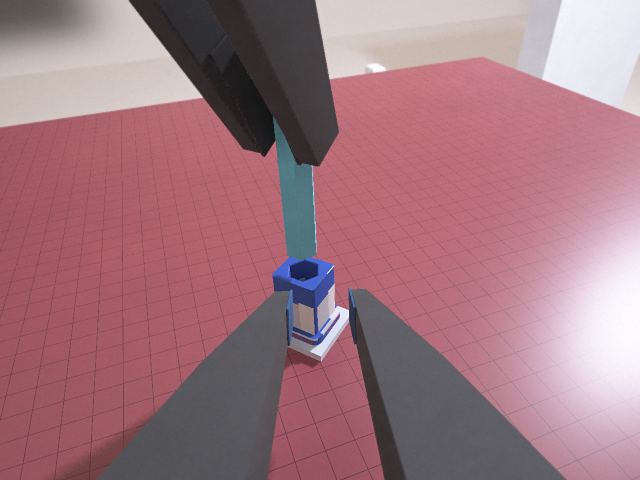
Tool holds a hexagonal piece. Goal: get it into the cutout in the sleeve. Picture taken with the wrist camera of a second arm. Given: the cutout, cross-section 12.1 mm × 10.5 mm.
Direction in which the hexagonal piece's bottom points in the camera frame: [0.04, 0.81, 0.59]
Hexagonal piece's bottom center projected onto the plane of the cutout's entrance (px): (303, 269)
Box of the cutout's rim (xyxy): [288, 260, 317, 280]
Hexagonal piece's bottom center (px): (302, 250)
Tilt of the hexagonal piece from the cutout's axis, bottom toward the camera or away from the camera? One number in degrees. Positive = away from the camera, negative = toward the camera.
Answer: 0
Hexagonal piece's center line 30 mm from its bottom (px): (296, 175)
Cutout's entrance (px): (303, 270)
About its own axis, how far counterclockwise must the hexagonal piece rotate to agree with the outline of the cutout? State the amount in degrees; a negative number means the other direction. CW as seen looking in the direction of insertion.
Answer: 0
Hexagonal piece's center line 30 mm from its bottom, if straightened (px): (296, 175)
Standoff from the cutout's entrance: 8.9 mm
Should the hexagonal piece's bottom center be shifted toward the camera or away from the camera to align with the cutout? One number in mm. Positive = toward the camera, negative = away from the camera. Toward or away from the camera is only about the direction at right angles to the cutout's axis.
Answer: 0.1
